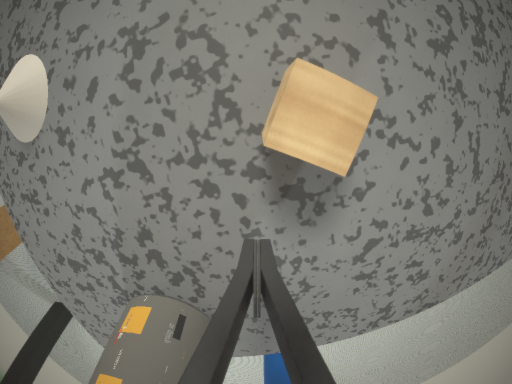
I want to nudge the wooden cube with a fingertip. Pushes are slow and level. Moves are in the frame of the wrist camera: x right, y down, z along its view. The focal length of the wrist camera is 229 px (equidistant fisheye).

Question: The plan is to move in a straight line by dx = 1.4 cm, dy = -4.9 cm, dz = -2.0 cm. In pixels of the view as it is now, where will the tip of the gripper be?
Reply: [293, 132]

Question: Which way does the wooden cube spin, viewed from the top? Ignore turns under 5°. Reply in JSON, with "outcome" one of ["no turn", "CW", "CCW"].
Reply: {"outcome": "CW"}

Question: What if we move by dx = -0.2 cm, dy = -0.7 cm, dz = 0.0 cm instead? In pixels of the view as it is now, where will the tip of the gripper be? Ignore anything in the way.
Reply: [253, 237]

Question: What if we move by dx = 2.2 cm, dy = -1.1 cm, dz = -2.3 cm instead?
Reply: [319, 236]

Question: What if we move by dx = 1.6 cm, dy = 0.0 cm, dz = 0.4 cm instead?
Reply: [291, 249]
